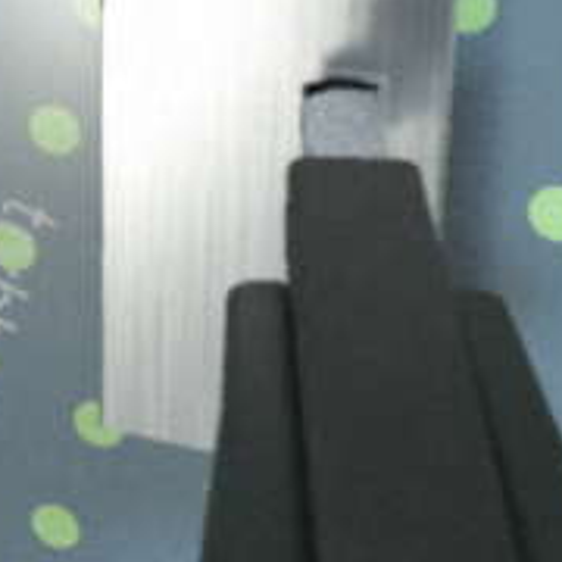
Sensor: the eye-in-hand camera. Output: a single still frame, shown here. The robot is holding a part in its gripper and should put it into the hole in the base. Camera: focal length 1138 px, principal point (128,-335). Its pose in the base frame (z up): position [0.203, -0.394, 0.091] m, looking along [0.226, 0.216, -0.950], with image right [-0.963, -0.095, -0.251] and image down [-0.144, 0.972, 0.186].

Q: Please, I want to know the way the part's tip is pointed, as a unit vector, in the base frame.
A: [0.19, -0.08, -0.98]
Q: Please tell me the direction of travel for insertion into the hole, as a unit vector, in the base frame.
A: [0.00, 0.00, -1.00]
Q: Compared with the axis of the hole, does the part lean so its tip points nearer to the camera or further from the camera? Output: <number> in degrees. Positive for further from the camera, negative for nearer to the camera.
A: -5
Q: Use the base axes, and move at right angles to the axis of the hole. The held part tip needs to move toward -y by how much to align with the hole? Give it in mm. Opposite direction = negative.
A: -1
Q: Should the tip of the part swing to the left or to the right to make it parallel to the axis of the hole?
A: Right
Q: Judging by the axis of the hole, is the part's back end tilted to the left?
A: No
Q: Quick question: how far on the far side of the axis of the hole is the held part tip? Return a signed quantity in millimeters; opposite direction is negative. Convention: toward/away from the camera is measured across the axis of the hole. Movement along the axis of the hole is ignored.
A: -1
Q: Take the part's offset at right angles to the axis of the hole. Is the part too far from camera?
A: No
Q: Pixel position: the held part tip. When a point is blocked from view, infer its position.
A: (337,122)
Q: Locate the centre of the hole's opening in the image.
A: (338,115)
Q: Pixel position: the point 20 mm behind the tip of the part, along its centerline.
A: (361,276)
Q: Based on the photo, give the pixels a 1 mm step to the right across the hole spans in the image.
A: 9.7
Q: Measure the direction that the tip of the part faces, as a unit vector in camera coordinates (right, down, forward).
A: [0.07, -0.28, 0.96]
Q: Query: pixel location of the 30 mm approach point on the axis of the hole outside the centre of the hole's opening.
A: (310,321)
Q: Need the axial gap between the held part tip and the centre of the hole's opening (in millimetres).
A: 3
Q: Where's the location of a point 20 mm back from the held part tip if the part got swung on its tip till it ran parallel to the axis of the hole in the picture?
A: (319,252)
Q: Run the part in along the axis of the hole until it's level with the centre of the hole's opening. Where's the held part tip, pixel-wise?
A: (339,103)
